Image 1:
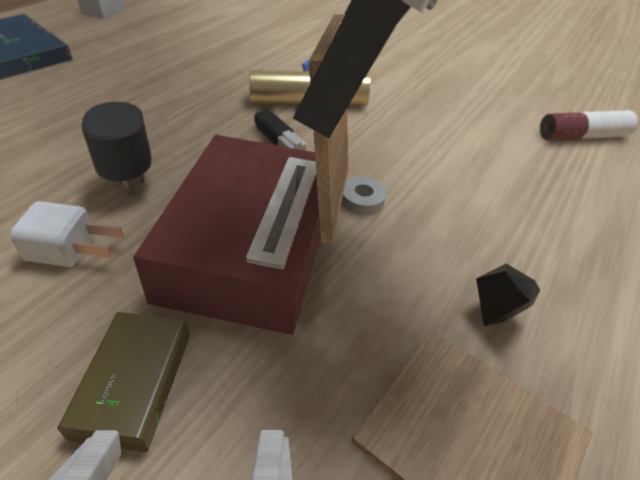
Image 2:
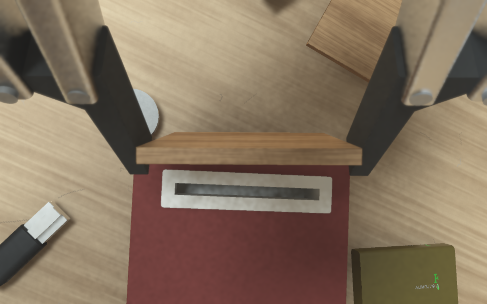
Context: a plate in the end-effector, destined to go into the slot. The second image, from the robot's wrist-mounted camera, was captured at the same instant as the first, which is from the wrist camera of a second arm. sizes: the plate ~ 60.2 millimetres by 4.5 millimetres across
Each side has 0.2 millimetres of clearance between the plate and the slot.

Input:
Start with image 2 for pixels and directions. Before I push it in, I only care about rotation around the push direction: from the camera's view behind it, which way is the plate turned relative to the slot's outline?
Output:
Counterclockwise

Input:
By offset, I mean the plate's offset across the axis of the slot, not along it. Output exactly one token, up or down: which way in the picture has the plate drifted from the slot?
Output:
up

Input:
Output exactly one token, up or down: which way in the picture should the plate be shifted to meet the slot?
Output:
down

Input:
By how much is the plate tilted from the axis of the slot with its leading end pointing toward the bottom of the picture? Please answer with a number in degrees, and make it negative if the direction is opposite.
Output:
-9

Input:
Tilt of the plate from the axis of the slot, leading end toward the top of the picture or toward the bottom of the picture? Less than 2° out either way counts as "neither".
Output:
Up

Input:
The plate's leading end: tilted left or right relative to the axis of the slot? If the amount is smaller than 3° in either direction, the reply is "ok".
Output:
Right
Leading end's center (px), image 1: (336, 201)
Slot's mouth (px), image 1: (286, 204)
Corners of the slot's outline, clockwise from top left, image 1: (296, 164), (306, 166), (274, 253), (262, 251)
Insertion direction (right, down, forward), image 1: [-0.08, 0.70, 0.71]
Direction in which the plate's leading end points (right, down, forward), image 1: [0.06, 0.79, 0.61]
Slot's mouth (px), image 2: (248, 191)
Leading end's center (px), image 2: (248, 137)
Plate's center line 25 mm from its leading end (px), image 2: (248, 142)
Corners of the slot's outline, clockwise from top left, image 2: (175, 182), (319, 188), (319, 200), (174, 194)
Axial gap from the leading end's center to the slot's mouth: 5.9 mm
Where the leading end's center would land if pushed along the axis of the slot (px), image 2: (247, 139)
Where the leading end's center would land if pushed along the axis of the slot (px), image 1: (335, 211)

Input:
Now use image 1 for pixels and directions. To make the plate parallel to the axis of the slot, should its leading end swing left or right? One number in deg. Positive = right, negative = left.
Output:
-8

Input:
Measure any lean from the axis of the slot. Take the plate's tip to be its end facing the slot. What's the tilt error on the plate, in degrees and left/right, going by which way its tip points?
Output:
8° right

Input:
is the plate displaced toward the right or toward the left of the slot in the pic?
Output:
toward the right
